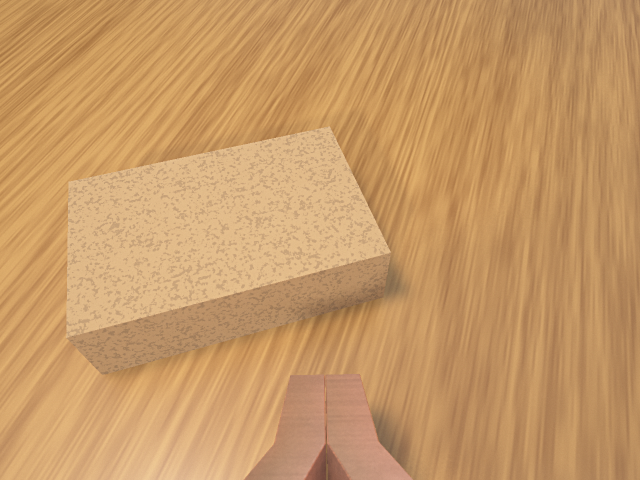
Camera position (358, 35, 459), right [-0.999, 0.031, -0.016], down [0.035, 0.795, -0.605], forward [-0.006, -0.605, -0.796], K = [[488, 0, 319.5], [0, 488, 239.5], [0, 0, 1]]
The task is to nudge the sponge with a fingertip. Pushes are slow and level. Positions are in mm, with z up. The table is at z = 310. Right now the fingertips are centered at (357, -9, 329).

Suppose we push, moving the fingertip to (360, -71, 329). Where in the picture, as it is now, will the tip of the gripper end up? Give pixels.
(311, 223)

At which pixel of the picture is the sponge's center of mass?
(226, 239)

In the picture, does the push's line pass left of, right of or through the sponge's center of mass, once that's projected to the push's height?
Right of it

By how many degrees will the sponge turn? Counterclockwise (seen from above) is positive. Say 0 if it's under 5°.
26

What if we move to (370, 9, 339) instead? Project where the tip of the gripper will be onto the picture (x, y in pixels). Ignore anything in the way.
(271, 470)

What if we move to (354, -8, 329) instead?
(337, 408)
